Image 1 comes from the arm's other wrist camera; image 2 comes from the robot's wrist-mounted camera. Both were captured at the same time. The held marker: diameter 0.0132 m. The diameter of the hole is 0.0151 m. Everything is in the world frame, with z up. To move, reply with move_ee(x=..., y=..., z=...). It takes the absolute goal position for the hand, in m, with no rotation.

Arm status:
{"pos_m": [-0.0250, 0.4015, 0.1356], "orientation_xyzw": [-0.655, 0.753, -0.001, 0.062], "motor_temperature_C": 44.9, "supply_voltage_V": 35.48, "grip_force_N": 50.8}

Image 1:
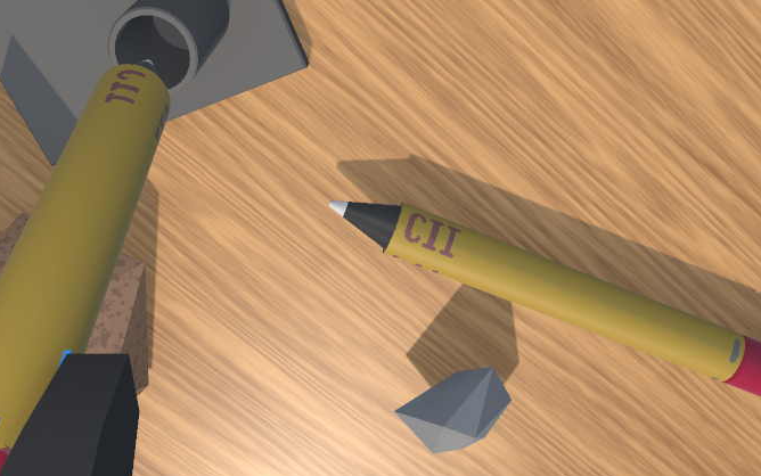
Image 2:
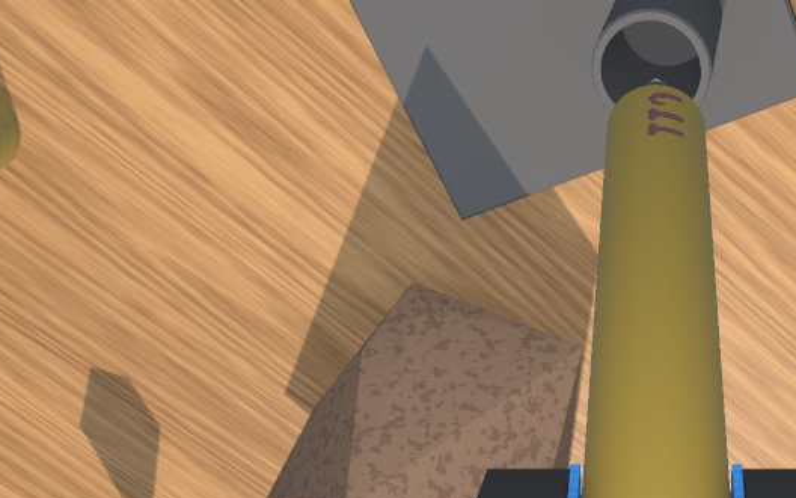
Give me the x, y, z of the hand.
[-0.0250, 0.4015, 0.1356]
